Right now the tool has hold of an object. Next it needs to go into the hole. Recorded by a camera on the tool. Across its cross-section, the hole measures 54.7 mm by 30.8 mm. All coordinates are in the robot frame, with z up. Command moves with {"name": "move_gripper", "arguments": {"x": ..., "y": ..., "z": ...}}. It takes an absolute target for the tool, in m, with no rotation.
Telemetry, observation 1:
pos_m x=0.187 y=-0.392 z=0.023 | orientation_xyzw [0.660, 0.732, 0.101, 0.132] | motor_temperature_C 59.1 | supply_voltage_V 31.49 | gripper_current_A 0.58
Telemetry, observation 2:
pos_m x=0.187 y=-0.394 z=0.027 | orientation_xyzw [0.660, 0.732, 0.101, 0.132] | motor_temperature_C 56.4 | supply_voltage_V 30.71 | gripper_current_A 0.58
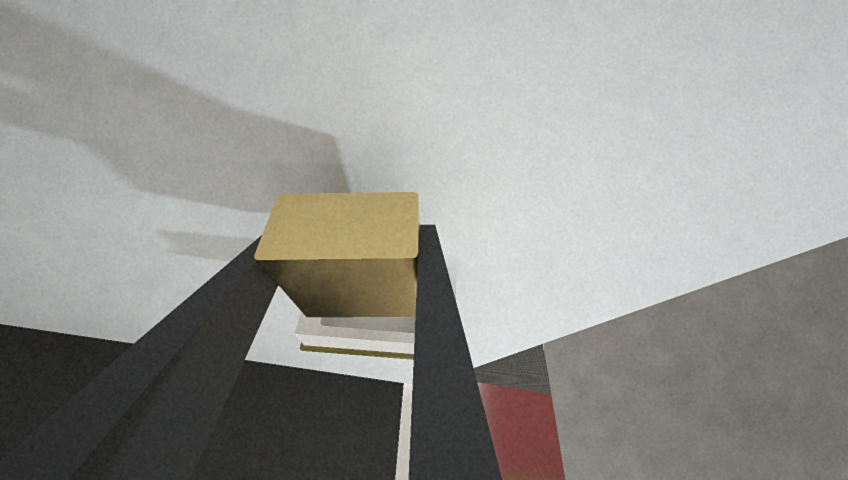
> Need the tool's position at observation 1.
x=0.187 y=-0.392 z=0.023
